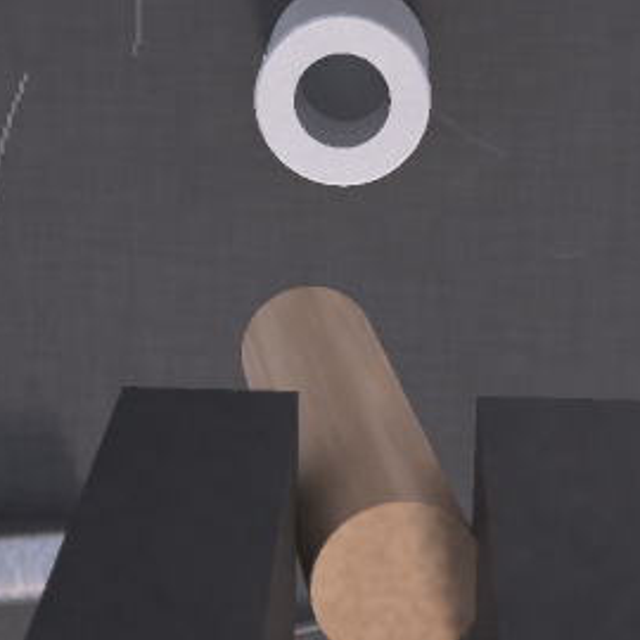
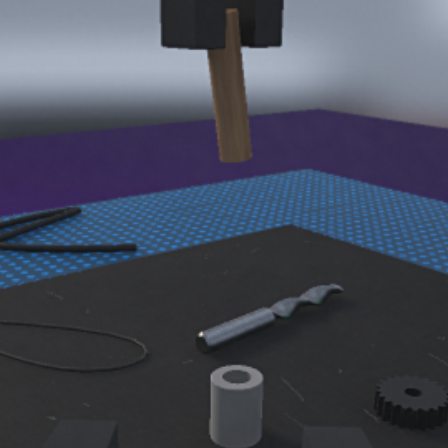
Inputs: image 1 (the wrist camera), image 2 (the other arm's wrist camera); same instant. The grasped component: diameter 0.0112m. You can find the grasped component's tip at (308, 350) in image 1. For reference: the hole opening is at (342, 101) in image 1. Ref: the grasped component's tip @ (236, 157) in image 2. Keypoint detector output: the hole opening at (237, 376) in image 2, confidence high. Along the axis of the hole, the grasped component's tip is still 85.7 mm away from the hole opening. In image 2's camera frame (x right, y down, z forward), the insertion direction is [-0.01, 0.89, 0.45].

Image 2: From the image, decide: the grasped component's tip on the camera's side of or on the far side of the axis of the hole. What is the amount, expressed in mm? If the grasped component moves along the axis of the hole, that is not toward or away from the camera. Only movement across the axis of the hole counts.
far side, 3 mm
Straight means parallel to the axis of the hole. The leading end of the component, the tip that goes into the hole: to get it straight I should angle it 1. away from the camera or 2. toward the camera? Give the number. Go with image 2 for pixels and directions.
2
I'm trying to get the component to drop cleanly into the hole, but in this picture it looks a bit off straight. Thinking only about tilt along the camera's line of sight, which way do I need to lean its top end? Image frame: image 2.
Away from the camera
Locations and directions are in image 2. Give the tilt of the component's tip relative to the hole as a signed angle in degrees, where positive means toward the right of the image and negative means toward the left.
+7°
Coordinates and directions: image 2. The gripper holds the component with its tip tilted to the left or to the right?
The tip is tilted to the right.
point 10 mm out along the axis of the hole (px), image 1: (339, 118)
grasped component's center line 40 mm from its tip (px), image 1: (382, 543)
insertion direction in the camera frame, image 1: [0.00, -0.25, 0.97]
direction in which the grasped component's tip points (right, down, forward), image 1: [-0.16, -0.26, 0.95]
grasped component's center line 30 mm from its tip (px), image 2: (226, 67)
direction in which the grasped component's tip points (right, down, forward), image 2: [0.13, 0.83, 0.54]
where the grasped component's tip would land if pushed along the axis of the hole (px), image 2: (231, 373)
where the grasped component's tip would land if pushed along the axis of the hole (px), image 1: (339, 130)
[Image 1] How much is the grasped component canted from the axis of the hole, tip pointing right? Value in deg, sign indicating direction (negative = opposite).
-10
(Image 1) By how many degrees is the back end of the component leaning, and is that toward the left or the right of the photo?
10°, toward the right.
